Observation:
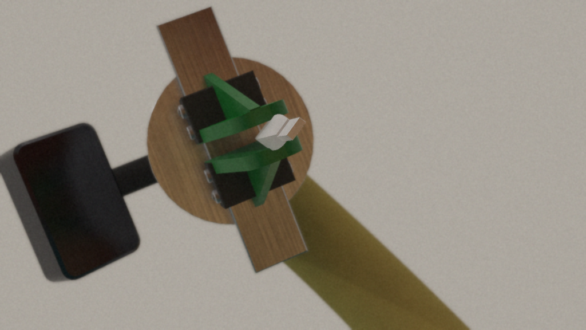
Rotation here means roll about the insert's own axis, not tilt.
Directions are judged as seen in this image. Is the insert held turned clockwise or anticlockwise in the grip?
anticlockwise
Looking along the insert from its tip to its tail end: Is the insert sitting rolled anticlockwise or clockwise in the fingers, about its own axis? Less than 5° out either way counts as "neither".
anticlockwise
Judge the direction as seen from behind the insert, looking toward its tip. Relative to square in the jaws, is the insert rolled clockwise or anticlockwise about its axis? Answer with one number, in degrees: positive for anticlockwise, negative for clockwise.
-32
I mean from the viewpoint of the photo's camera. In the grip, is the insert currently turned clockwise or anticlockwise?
anticlockwise
